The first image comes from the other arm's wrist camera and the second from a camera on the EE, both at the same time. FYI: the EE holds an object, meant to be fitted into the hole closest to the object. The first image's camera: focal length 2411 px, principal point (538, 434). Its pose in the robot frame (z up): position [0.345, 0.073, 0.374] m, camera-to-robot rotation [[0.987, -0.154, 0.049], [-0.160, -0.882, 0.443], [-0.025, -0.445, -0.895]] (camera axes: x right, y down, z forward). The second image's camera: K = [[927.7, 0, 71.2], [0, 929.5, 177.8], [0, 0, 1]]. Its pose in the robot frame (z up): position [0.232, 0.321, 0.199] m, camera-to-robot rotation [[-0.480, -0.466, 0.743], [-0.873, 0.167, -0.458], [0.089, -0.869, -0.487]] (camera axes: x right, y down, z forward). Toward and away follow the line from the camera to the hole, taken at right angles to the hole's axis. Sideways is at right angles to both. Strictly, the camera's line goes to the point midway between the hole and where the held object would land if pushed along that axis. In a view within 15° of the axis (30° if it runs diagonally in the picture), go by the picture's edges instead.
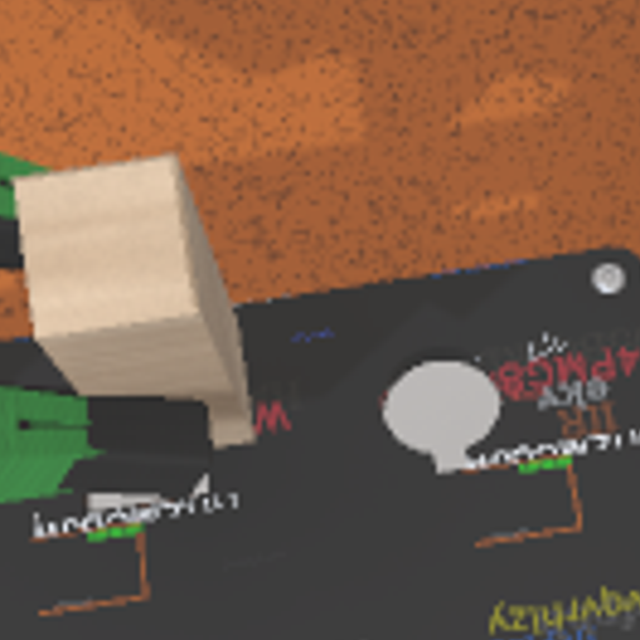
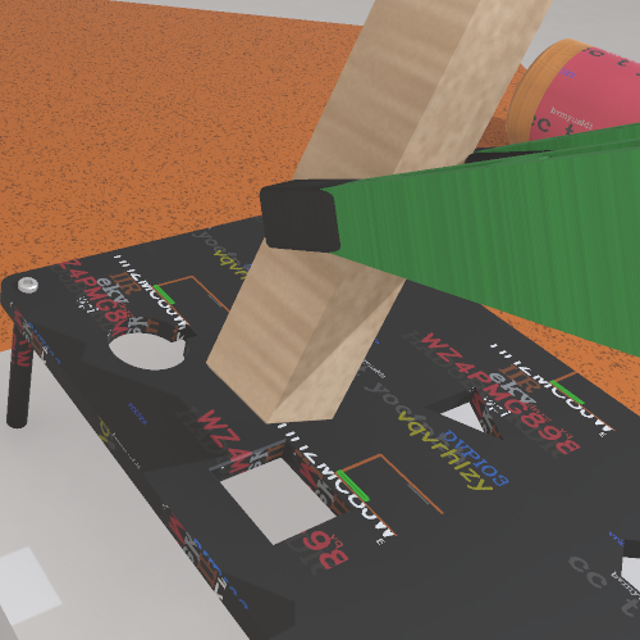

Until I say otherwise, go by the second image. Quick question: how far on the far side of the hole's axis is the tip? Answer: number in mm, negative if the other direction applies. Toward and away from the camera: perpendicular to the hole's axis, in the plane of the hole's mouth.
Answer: 6
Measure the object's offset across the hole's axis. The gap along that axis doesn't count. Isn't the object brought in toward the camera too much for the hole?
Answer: No
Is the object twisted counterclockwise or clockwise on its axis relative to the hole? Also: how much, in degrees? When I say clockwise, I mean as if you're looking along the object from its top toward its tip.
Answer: counterclockwise, 0.5°
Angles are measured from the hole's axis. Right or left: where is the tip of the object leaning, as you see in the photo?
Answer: left
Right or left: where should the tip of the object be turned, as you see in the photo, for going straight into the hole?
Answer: right
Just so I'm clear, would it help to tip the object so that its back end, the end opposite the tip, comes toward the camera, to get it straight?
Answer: Yes
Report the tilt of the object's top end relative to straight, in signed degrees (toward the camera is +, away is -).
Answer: -15.0°
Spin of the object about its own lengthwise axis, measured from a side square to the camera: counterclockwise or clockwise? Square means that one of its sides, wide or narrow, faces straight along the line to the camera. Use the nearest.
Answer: clockwise
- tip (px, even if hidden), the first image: (186, 391)
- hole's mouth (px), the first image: (142, 446)
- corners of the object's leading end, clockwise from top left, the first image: (121, 344), (234, 327), (250, 438), (137, 456)
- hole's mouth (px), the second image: (280, 488)
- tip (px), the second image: (267, 393)
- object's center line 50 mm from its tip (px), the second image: (401, 123)
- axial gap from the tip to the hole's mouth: 14 mm
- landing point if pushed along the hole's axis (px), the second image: (251, 454)
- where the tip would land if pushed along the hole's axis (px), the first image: (202, 439)
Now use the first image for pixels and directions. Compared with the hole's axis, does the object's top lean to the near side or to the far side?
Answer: near side
